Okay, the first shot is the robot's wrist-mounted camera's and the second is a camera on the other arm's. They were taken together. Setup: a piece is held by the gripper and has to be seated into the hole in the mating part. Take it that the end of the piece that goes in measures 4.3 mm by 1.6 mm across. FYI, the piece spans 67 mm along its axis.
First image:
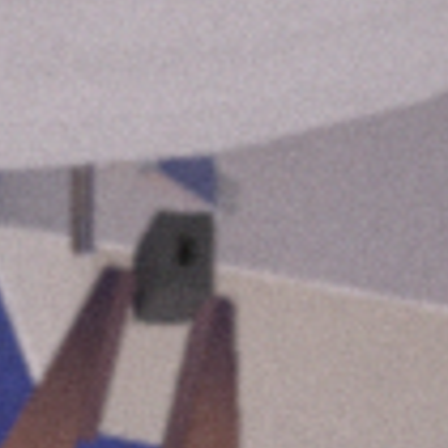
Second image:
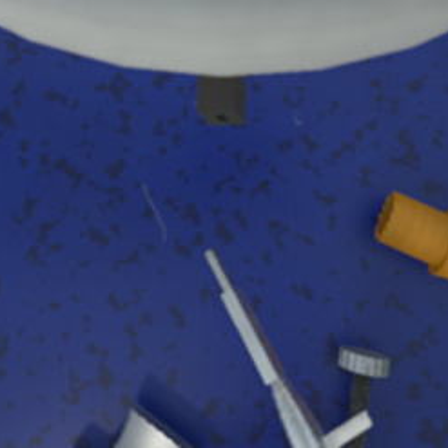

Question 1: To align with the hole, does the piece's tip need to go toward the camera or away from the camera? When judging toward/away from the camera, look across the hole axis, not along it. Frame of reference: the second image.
Toward
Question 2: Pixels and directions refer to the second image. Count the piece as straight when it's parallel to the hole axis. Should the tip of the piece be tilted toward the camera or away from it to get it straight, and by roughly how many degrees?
Toward the camera, 8°
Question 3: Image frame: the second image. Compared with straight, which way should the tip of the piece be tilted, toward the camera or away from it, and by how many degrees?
Toward the camera, 8°
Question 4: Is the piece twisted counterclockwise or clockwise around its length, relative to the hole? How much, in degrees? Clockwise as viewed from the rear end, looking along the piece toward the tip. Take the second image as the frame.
Can't tell exactly from this view: probably between 8° clockwise and 22° counterclockwise. I'd look again from closer, or from another side.
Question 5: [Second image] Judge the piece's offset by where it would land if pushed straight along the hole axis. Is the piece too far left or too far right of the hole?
left
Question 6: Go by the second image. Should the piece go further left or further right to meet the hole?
right
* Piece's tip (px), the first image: [232, 197]
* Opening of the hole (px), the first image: [185, 250]
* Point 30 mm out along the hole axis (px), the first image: [229, 187]
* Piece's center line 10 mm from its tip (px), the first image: [196, 173]
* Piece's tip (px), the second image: [210, 251]
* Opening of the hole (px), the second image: [221, 118]
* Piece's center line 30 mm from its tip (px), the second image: [304, 432]
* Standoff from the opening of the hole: 23.6 mm
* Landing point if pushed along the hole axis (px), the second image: [215, 119]
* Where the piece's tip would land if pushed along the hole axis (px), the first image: [197, 244]
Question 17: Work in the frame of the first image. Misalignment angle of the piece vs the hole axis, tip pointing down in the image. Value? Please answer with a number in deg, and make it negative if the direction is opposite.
2
